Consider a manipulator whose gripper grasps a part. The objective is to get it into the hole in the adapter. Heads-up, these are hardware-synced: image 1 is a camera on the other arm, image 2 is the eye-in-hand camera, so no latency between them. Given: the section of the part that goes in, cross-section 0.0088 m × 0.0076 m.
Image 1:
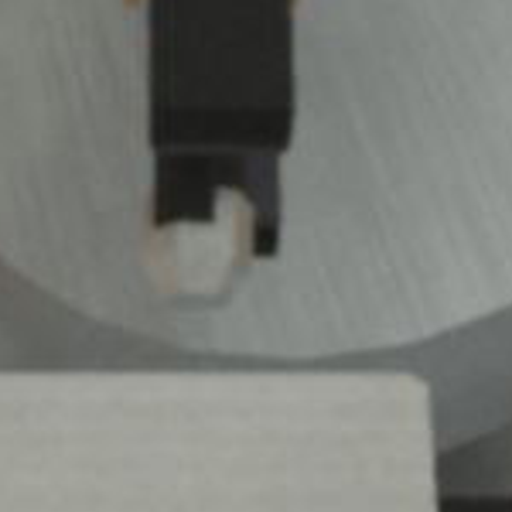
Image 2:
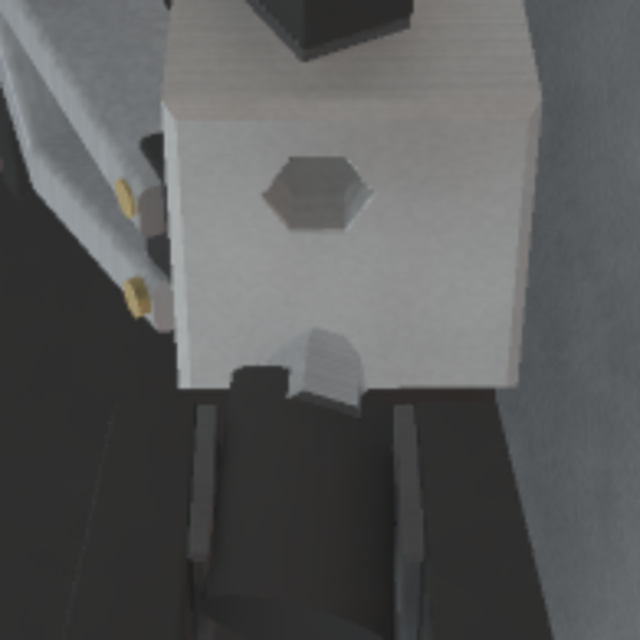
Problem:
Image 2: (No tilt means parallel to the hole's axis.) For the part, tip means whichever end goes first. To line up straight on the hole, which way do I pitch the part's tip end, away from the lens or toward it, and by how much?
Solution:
Away from the lens, 2.3°

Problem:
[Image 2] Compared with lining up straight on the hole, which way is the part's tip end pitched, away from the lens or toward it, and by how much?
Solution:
Toward the lens, 2.3°

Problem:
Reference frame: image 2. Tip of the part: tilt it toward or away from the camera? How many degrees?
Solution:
Away, 2.3°

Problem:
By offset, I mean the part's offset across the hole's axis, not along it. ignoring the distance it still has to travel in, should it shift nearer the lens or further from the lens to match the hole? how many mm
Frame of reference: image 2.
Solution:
nearer the lens, 8 mm

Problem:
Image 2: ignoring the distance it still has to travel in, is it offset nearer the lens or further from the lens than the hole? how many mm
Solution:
further from the lens, 8 mm

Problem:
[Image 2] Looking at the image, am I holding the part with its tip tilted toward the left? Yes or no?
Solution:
No

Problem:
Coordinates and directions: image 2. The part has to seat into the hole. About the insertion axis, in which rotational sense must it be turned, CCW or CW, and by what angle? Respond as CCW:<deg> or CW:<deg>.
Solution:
CCW:20.0

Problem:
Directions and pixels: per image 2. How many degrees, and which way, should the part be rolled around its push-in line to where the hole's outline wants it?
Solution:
20.0° counterclockwise.

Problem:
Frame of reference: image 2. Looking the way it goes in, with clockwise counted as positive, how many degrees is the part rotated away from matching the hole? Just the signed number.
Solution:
+20.0
